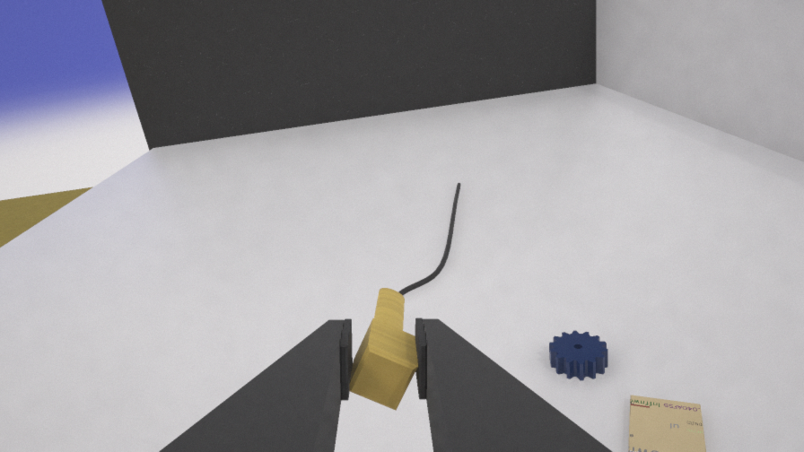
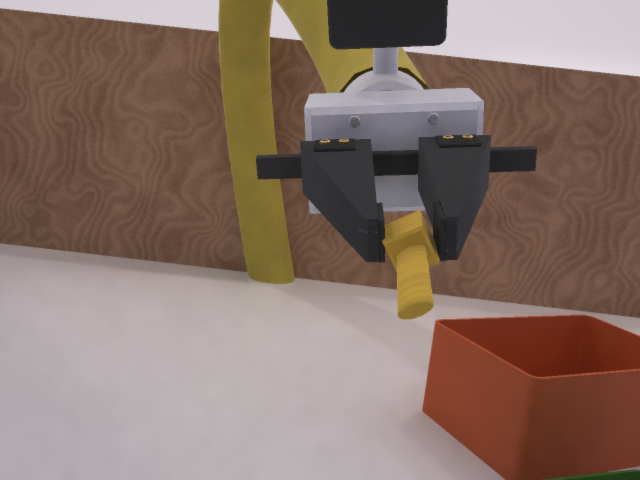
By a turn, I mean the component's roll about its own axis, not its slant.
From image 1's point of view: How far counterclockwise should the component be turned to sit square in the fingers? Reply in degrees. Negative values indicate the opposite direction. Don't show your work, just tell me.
24
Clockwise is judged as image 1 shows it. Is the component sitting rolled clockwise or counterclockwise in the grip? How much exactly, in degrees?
24° clockwise
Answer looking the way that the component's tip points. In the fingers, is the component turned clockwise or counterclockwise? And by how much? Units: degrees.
24° clockwise
